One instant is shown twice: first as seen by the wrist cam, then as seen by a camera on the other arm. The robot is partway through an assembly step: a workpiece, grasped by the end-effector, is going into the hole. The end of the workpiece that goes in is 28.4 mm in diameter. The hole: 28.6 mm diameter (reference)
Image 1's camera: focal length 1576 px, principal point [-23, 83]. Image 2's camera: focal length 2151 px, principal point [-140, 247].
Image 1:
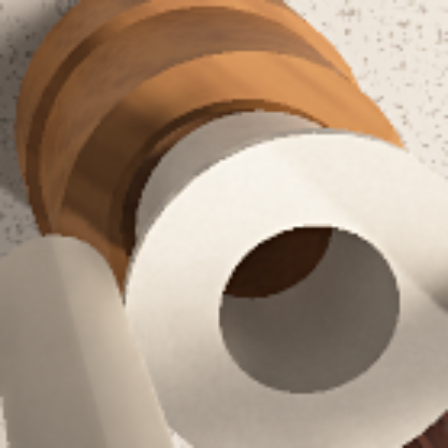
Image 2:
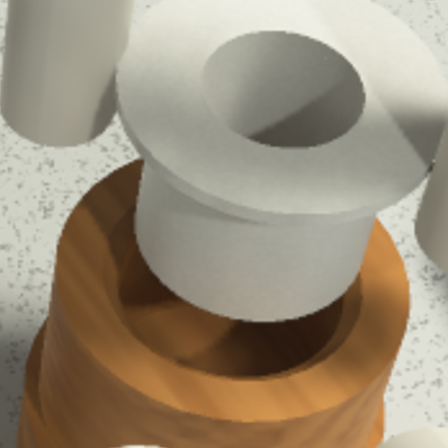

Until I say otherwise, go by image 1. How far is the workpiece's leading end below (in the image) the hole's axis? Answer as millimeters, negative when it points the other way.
-2.5
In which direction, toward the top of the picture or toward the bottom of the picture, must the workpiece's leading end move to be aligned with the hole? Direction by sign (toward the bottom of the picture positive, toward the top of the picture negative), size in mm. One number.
+2.5
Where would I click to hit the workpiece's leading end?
[255, 225]
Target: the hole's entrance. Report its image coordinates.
[239, 225]
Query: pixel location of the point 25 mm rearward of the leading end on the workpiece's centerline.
[308, 308]
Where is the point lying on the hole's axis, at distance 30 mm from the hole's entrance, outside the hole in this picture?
[301, 325]
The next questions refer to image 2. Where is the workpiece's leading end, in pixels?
[249, 231]
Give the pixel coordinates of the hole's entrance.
[232, 276]
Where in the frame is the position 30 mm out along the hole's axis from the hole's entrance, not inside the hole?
[270, 112]
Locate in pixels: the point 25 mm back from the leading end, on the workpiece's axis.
[282, 91]
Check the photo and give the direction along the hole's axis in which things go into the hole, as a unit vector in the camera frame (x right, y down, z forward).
[-0.02, 0.64, 0.77]
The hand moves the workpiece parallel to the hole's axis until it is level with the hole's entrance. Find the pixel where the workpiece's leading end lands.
[241, 263]
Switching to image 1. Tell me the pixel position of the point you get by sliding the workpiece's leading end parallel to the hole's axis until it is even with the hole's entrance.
[243, 207]
